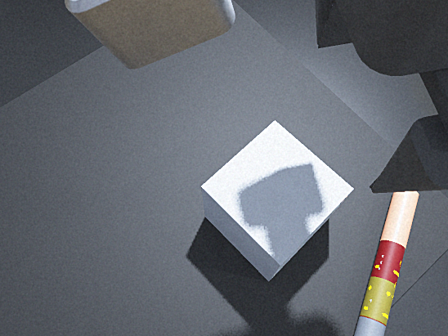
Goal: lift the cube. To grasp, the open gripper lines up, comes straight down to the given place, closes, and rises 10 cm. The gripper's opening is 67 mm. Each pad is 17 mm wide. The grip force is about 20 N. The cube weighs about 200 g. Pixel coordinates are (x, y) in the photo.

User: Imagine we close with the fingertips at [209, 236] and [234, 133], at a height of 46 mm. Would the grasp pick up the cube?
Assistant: No
